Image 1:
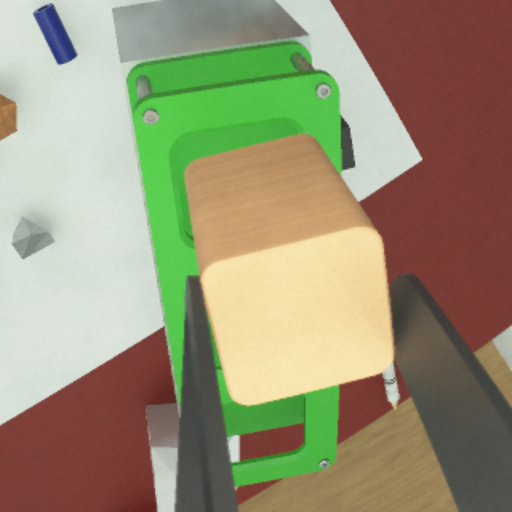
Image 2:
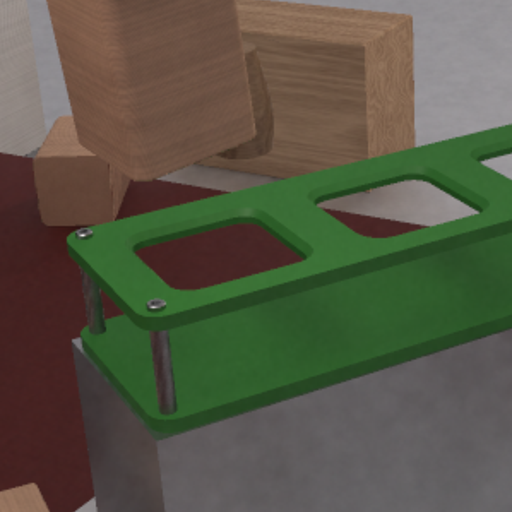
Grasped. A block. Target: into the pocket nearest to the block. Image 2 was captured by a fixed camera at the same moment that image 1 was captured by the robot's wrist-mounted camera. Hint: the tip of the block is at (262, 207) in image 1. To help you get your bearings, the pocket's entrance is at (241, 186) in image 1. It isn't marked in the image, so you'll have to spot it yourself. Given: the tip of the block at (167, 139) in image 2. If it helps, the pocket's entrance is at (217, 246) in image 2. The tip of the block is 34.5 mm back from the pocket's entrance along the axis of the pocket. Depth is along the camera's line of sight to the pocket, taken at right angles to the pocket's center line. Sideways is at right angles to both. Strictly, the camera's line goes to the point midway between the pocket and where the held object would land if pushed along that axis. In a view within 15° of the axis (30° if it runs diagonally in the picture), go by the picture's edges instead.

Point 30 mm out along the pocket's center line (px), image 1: (261, 235)

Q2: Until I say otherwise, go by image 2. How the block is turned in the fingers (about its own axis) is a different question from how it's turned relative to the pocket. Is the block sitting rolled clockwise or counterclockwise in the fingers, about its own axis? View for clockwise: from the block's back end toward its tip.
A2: Counterclockwise

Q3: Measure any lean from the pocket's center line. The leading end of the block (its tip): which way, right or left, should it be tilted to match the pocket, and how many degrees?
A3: Left, 4.2°

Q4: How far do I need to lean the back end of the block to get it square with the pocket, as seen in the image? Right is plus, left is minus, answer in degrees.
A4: 4.2°

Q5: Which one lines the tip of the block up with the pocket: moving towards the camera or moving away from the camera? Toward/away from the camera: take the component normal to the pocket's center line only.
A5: Away

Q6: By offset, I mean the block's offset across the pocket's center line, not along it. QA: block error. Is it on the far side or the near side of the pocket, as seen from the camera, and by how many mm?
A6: Near side, 4.3 mm
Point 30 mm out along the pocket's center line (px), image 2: (208, 145)
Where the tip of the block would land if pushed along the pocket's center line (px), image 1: (238, 154)

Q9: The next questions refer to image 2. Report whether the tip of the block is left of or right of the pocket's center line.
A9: Left

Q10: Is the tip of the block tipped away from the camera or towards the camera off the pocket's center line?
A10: Away

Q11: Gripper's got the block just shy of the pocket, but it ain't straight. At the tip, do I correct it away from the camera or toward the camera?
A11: Toward
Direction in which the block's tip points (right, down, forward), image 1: [0.00, -0.44, 0.90]
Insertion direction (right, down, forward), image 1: [-0.07, -0.52, 0.85]
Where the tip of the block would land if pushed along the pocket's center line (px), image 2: (179, 256)
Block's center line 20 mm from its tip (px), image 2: (153, 69)

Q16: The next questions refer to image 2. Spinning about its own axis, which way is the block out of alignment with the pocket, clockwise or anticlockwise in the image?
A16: It's out anticlockwise.
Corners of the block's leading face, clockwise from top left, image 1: (182, 163), (314, 131), (335, 248), (212, 278)
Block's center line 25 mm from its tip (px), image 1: (277, 249)
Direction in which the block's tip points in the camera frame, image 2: [0.10, 0.83, 0.55]

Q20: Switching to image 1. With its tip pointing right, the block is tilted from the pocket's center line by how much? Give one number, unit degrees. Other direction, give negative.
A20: 1.4

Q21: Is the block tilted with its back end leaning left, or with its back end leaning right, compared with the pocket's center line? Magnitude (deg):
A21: 1.4 degrees left
